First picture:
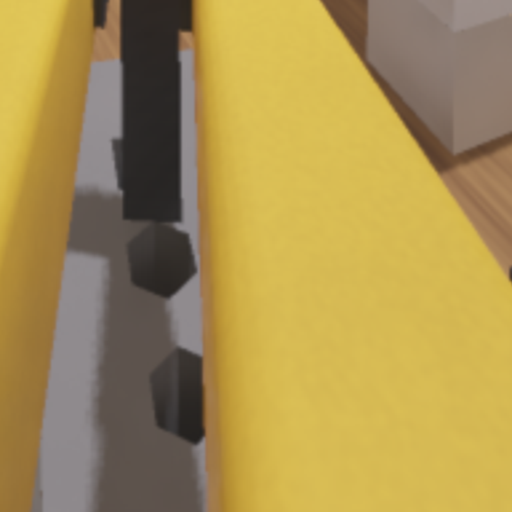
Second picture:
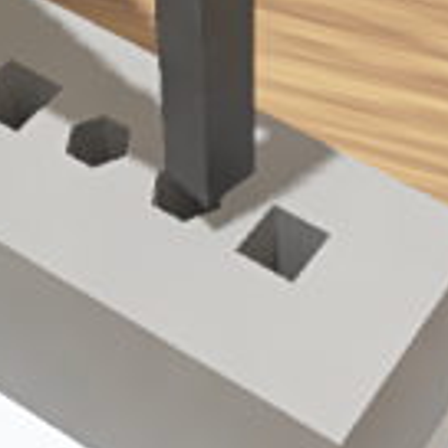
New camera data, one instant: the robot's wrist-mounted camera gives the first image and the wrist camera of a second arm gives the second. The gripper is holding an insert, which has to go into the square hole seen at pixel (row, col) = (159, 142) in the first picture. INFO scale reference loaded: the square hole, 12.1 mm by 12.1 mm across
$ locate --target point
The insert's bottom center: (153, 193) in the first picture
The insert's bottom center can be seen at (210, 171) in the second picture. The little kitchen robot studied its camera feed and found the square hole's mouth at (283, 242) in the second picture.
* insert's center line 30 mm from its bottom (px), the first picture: (151, 42)
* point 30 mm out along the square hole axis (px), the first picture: (140, 24)
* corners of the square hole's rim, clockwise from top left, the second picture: (273, 203), (331, 234), (292, 283), (234, 250)
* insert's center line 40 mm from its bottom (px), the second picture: (205, 10)
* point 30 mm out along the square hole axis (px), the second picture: (286, 131)
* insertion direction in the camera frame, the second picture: [-0.06, 0.73, 0.68]
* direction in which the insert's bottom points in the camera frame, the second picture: [-0.06, 0.73, 0.68]
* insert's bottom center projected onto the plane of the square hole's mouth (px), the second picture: (211, 200)
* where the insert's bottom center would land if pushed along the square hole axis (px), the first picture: (153, 233)

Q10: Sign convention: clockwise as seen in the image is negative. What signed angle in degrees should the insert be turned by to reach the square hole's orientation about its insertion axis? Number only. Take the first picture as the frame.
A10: 12.6

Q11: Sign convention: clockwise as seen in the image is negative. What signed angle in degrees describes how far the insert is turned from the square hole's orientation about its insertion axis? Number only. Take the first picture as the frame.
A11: -12.6

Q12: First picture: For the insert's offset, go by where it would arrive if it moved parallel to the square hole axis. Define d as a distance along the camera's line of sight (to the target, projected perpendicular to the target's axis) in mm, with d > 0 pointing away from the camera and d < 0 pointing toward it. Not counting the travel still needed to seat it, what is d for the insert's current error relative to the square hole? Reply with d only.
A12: -15.5

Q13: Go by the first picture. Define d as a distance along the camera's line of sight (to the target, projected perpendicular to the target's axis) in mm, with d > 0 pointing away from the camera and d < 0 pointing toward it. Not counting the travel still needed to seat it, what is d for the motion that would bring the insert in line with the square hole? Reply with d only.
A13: 15.5
